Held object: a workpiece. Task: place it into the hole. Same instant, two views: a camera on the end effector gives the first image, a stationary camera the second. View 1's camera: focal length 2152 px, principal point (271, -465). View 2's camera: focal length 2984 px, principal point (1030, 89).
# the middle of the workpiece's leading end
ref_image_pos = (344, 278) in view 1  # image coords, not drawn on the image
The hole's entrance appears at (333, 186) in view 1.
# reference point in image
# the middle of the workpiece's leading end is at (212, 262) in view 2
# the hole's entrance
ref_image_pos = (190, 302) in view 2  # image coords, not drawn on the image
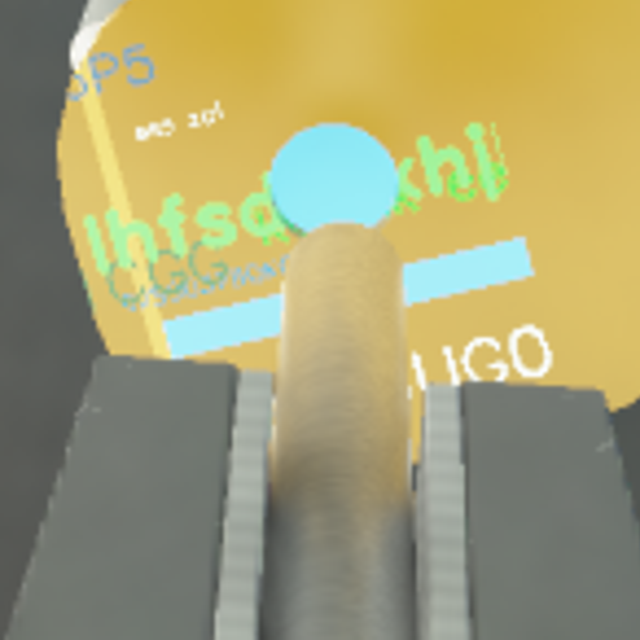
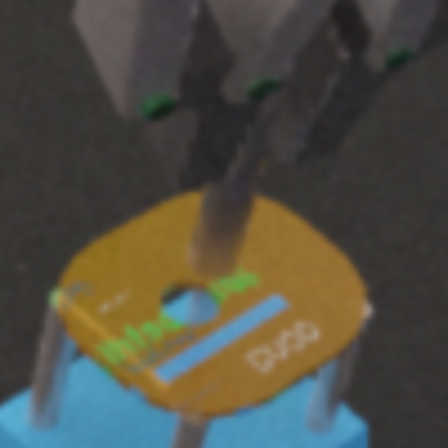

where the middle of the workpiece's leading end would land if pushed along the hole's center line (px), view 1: (345, 207)
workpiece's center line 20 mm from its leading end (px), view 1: (341, 446)
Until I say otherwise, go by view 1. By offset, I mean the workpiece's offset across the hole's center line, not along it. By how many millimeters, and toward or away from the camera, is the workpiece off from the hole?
1.5 mm away from the camera.
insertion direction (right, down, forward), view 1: [0.04, -0.12, 0.99]
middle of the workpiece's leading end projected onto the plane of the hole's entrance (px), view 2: (200, 307)
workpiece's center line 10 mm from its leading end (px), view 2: (224, 217)
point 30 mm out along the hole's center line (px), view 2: (225, 168)
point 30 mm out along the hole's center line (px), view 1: (326, 416)
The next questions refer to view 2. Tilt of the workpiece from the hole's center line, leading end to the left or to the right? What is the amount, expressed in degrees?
0°
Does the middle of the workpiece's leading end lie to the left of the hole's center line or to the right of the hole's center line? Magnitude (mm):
1.6 mm right
